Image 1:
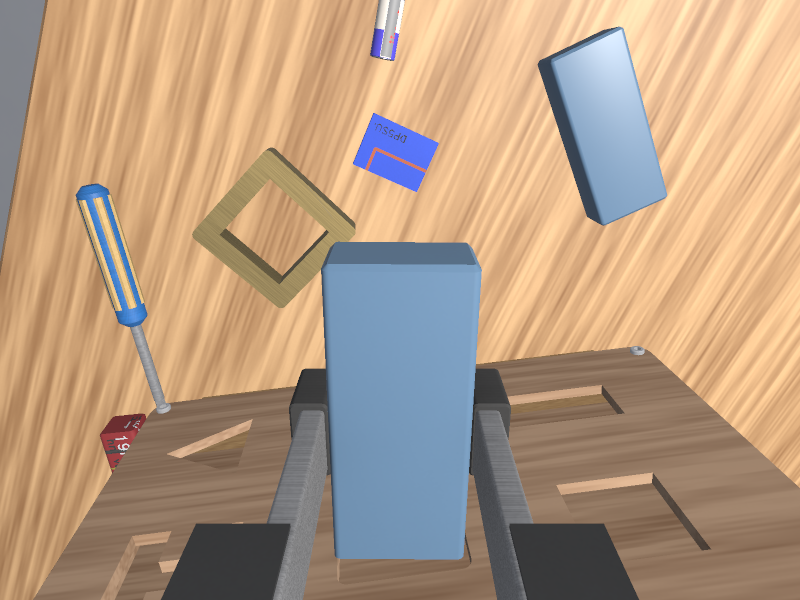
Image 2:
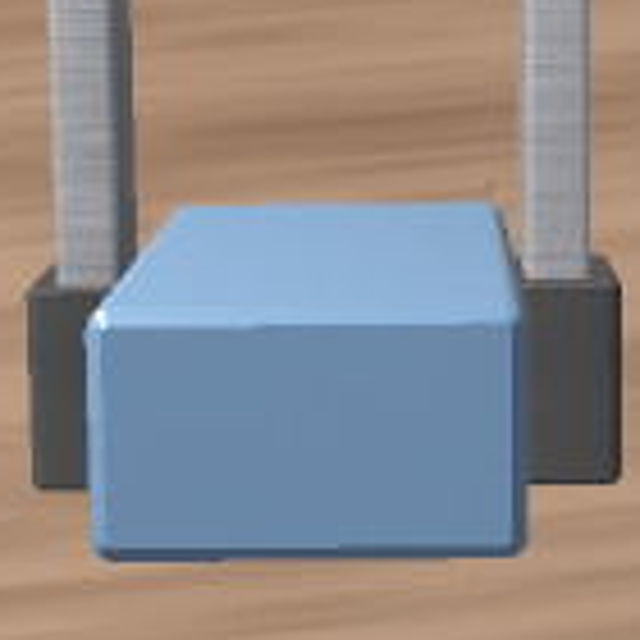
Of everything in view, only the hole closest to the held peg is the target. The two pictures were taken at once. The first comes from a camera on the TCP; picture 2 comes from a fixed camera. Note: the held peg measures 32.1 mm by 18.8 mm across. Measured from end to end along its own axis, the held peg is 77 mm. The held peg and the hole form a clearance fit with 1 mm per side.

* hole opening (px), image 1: x=402, y=543
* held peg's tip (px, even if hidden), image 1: x=399, y=533
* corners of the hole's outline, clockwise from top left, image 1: x=338, y=523, x=459, y=507, x=473, y=567, x=336, y=585
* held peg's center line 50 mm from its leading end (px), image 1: x=400, y=364
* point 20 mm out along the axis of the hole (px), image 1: x=394, y=483
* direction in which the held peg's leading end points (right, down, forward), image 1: [-0.01, 0.93, 0.36]
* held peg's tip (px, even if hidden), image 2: x=339, y=298
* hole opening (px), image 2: x=332, y=295
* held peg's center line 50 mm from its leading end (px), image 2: x=320, y=379
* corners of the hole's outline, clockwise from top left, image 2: x=149, y=206, x=495, y=174, x=511, y=382, x=170, y=416
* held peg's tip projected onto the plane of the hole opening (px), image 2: x=336, y=293
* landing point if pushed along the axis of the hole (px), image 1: x=400, y=544
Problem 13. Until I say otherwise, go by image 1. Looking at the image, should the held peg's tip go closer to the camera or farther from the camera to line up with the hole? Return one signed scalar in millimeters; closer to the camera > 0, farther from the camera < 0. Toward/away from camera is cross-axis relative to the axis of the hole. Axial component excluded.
0
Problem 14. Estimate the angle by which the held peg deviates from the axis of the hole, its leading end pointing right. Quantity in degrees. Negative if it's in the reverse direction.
-6
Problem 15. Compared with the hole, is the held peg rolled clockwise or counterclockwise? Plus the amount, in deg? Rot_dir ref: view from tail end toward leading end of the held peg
clockwise, 4 deg
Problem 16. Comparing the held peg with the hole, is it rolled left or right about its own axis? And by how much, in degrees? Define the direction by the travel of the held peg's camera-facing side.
left, 4 deg
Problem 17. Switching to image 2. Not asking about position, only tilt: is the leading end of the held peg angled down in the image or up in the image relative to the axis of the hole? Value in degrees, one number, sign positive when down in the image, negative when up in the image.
0
